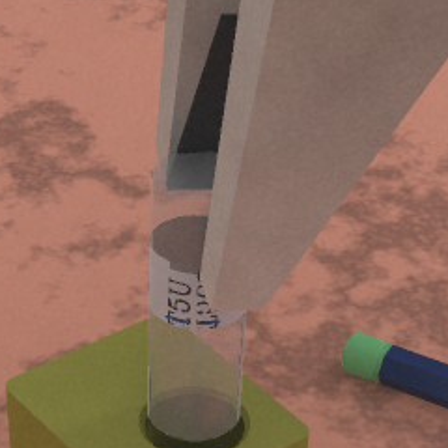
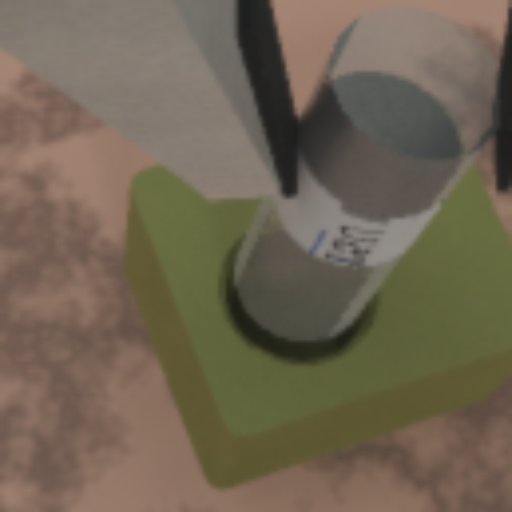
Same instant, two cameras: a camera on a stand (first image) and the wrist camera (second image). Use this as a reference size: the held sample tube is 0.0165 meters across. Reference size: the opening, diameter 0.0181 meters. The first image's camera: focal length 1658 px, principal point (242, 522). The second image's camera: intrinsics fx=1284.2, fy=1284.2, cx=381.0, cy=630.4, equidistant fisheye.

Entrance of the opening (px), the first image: (194, 421)

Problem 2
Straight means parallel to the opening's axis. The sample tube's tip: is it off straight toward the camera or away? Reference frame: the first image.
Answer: Toward, by 4°.

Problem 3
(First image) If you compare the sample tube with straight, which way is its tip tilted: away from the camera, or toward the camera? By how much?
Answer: Toward the camera, 4 degrees
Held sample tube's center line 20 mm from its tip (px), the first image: (196, 321)
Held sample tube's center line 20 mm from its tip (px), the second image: (340, 211)

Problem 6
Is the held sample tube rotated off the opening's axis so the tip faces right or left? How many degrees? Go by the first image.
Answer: 0 degrees
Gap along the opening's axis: 1.6 mm
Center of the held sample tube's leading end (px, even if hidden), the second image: (299, 282)
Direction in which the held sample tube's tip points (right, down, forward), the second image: [-0.28, 0.13, 0.95]
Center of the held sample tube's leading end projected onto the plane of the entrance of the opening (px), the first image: (193, 422)
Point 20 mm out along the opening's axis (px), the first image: (197, 332)

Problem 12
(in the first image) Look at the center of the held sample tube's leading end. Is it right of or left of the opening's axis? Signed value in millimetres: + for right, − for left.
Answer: -0.2
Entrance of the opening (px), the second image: (299, 290)
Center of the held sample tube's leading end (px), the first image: (193, 416)
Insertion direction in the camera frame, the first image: [-0.04, 0.72, 0.69]

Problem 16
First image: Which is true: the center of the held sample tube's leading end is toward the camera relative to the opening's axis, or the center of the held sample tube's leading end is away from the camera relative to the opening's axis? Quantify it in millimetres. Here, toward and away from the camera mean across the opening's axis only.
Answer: Toward, 0.4 mm
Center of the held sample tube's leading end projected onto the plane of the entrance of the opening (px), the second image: (297, 287)
